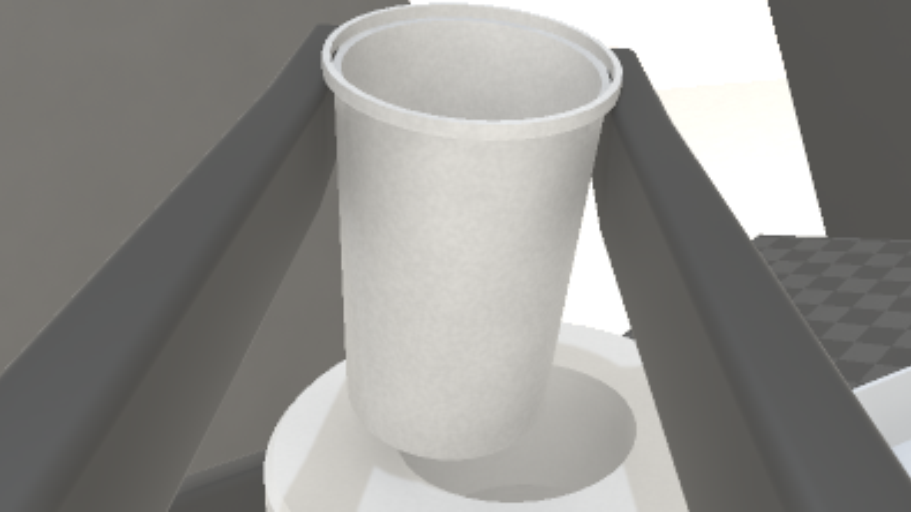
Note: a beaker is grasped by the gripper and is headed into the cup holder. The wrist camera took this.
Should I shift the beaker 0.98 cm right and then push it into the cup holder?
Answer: Not yet. Tilt the beaker's back end 6° left and 11° farther from the camera, pivoting on its tip. Then make that move, and guide it straight in.
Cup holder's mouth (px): (515, 424)
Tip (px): (446, 381)
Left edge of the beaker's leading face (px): (347, 377)
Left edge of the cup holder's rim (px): (395, 430)
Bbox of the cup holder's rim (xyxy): [396, 362, 636, 502]
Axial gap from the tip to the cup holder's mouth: 0.66 cm
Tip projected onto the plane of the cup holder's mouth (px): (448, 425)
